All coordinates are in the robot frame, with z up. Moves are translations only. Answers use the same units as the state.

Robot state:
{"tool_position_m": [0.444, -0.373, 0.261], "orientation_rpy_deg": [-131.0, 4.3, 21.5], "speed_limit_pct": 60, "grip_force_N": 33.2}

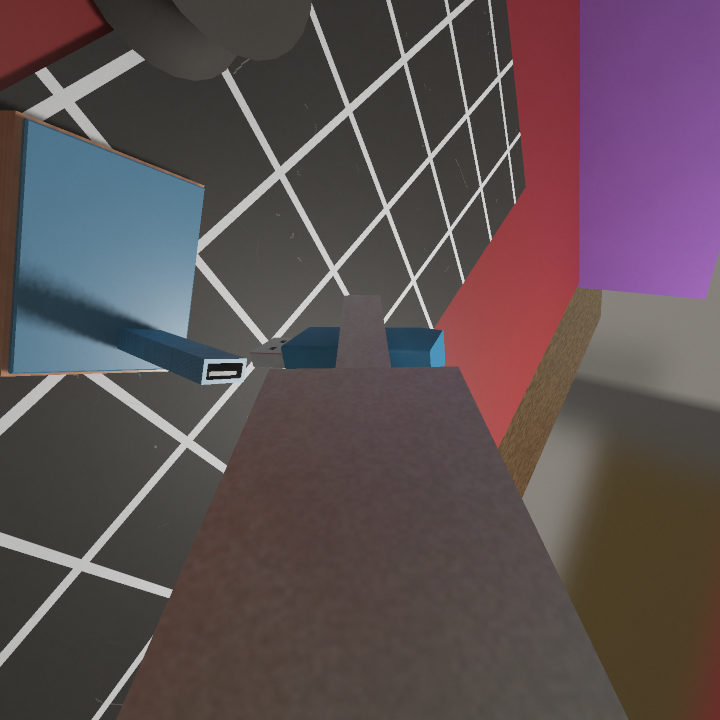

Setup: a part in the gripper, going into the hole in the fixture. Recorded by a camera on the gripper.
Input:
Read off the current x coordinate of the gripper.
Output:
0.444 m
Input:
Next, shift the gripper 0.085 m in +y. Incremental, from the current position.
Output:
[0.000, 0.085, 0.000]
